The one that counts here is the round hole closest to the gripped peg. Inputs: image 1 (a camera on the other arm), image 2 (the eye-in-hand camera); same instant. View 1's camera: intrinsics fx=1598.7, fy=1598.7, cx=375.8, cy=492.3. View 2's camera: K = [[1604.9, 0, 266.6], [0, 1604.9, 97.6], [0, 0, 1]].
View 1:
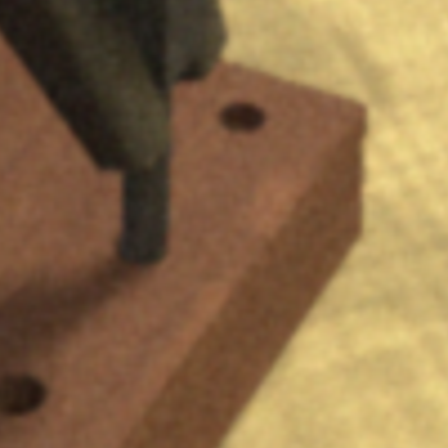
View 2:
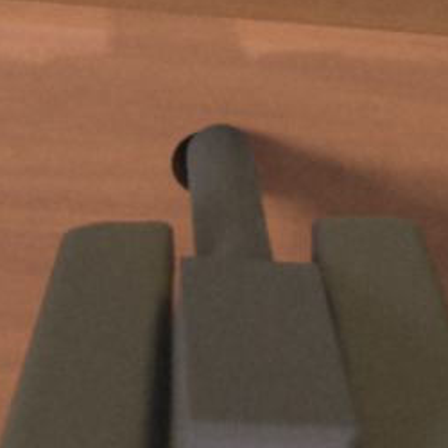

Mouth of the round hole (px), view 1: (139, 244)
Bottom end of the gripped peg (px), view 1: (144, 248)
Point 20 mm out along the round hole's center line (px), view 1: (121, 55)
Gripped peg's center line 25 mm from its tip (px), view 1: (148, 23)
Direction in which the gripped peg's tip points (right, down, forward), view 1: [-0.13, 0.56, 0.82]
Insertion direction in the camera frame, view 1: [-0.04, 0.63, 0.78]
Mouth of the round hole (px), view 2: (209, 164)
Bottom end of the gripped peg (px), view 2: (220, 155)
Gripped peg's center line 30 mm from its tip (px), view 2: (253, 400)
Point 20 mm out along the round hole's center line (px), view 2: (205, 347)
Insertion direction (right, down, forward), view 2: [-0.02, -0.43, 0.90]
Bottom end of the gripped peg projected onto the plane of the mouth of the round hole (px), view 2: (220, 152)
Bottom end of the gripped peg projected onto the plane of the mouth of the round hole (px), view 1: (145, 252)
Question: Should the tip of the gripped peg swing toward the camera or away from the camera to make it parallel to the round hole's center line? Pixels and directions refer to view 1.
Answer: Toward
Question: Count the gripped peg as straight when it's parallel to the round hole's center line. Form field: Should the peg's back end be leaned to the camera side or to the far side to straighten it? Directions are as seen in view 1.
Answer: The back end should be leaned 6° to the far side.
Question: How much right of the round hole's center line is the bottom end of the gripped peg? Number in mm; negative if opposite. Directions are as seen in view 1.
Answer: 0
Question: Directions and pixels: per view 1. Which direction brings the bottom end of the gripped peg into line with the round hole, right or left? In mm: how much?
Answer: 0 mm
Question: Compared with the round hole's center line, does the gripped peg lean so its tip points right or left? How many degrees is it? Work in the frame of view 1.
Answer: Left, 4 degrees
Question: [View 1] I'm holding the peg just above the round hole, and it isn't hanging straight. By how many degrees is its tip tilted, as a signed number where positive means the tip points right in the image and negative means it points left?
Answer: -4°
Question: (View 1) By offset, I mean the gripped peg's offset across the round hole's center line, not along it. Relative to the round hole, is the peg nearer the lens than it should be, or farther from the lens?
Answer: Nearer
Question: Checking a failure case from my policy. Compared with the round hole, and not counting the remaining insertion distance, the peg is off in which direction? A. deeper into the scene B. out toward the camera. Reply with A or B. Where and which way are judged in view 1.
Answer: B
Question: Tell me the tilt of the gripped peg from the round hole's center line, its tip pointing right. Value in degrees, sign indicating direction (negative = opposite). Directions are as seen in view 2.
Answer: -3
